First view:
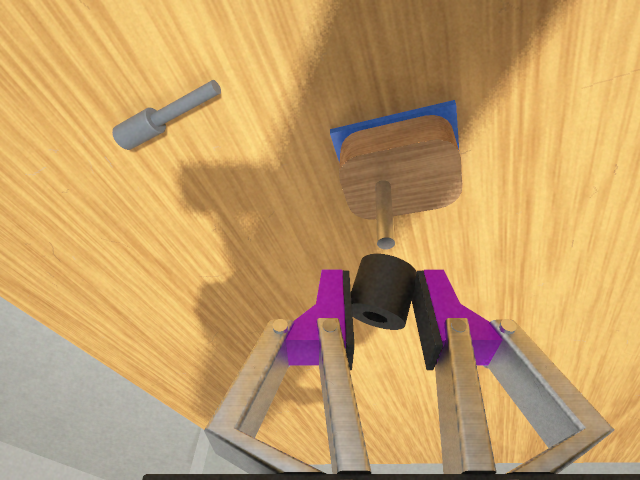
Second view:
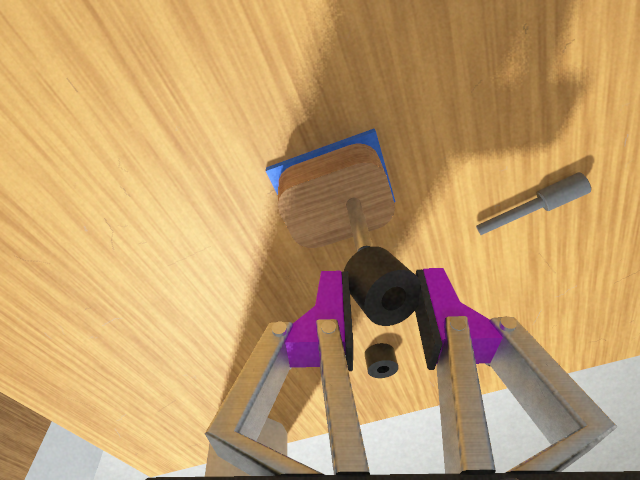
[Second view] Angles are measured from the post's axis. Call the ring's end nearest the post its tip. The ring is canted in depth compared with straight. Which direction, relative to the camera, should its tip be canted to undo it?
Toward the camera

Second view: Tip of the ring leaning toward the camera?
No

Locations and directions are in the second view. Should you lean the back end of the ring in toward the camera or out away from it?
away

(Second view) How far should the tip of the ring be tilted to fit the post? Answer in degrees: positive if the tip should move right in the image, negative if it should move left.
+17.4°

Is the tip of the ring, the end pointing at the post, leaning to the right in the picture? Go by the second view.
No

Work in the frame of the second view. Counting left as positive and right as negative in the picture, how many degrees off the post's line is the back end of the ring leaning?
-17.4°
